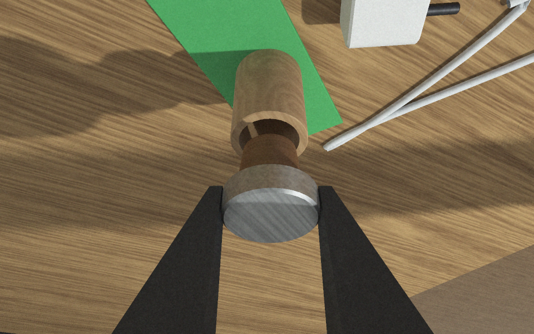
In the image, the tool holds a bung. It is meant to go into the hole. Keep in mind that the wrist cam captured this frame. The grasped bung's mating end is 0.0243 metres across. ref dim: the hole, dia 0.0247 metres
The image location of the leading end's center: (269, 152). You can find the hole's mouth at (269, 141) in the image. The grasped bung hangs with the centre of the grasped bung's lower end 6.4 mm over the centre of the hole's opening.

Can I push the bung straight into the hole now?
Yes. It's lined up and straight, so push it straight in.
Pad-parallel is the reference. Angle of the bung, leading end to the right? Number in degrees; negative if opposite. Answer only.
0
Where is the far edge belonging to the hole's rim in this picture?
(269, 161)
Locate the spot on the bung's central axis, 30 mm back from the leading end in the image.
(270, 217)
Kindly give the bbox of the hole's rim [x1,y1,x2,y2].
[239, 118, 299, 161]
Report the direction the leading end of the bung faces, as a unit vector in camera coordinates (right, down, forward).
[-0.01, -0.76, 0.65]
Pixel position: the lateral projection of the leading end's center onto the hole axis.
(269, 152)
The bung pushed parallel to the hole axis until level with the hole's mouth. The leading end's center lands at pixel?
(269, 141)
